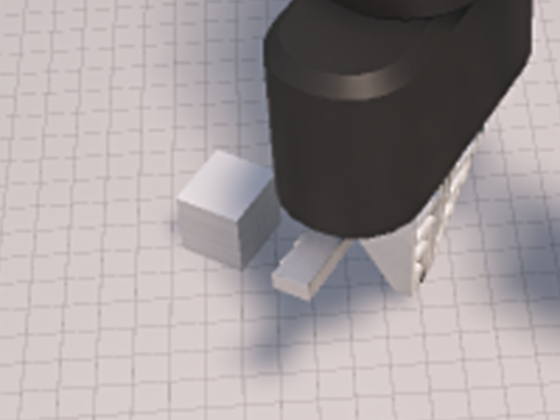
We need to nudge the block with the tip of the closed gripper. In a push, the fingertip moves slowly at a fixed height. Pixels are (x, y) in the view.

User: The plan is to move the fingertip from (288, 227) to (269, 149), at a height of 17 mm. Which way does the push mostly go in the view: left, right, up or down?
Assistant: up

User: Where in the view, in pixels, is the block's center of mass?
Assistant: (229, 210)

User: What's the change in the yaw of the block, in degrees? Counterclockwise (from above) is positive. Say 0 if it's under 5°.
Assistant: 34
